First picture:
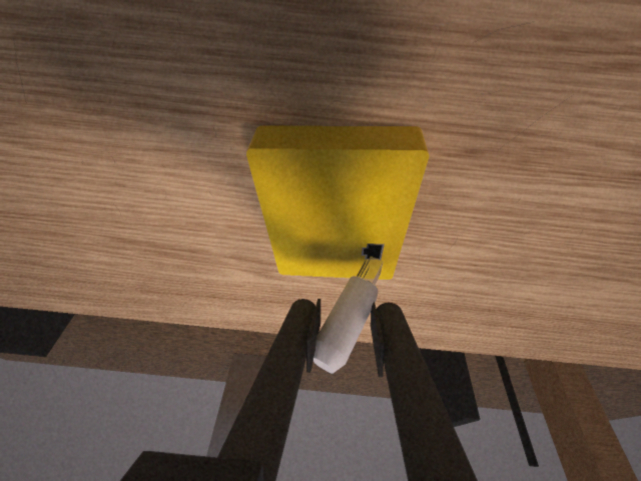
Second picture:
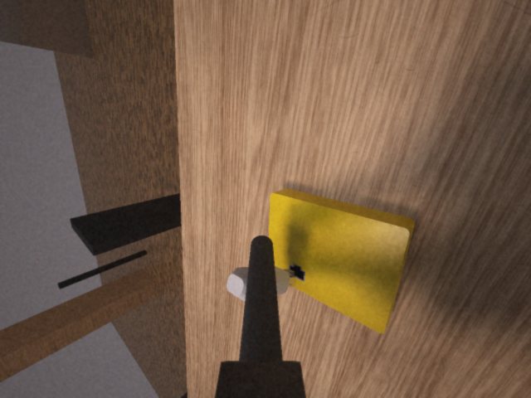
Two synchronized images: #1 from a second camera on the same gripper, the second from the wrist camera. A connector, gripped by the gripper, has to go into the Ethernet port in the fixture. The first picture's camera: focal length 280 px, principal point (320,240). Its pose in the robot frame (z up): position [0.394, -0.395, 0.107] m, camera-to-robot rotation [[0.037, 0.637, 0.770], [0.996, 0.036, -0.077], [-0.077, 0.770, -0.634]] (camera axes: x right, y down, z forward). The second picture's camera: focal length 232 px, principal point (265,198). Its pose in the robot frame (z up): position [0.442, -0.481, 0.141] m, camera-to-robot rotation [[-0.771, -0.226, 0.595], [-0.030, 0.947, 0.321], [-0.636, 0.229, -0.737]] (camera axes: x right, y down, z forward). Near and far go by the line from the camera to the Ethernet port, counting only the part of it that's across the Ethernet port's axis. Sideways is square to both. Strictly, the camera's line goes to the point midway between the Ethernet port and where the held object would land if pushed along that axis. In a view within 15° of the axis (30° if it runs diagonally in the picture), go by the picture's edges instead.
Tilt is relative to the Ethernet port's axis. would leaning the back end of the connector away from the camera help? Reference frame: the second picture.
yes
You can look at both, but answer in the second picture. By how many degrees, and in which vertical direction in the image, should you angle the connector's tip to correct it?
15° up
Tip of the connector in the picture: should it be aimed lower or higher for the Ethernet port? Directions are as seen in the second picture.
higher
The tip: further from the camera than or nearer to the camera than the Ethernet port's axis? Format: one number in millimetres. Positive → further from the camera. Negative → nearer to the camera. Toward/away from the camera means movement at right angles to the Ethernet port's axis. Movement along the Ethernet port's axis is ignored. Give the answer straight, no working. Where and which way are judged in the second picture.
1.2
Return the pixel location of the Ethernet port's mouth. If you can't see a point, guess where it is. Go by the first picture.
(374,251)
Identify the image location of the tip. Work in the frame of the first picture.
(375,264)
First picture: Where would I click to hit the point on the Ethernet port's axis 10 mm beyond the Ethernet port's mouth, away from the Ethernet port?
(375,267)
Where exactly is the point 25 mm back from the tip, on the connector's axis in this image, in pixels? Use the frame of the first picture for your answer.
(354,304)
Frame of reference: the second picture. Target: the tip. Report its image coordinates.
(289,277)
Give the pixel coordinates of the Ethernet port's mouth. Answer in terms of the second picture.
(296,272)
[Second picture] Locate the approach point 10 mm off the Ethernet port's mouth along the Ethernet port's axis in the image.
(288,279)
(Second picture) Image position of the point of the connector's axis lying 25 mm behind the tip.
(268,280)
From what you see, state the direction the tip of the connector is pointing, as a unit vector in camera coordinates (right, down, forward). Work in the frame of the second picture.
[0.58, 0.20, 0.79]
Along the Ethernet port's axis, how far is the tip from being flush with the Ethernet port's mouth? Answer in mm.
7.4 mm
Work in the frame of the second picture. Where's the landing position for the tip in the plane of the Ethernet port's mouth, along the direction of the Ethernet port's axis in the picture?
(295,272)
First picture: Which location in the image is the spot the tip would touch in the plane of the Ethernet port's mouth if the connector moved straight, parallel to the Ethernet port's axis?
(375,253)
